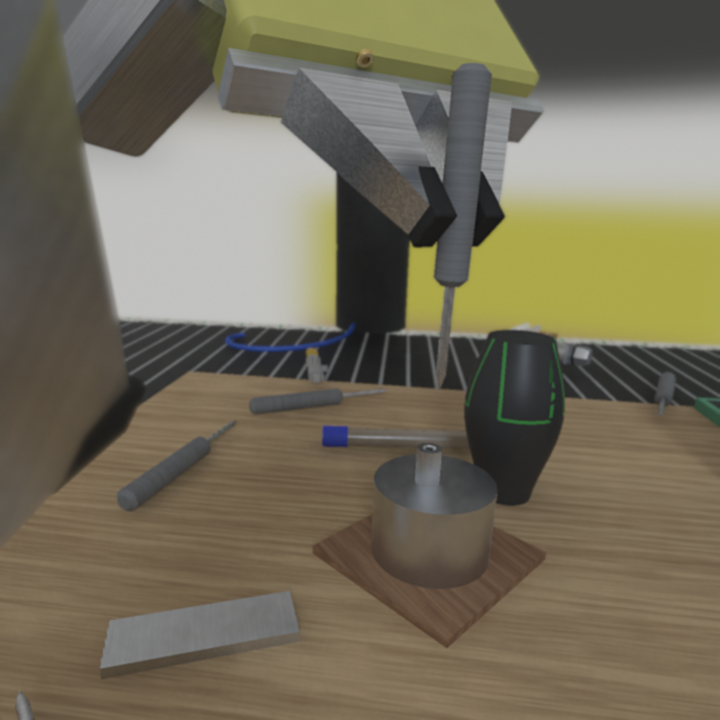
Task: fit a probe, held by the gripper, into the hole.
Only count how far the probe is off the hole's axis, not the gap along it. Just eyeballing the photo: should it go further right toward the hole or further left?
It should go further left.
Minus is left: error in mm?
2 mm
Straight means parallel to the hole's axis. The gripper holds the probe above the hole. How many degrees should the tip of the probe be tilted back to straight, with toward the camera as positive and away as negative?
+2°
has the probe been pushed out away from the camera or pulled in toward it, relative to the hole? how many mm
pulled in toward the camera, 9 mm
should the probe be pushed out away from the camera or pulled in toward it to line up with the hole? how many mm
pushed out away from the camera, 9 mm
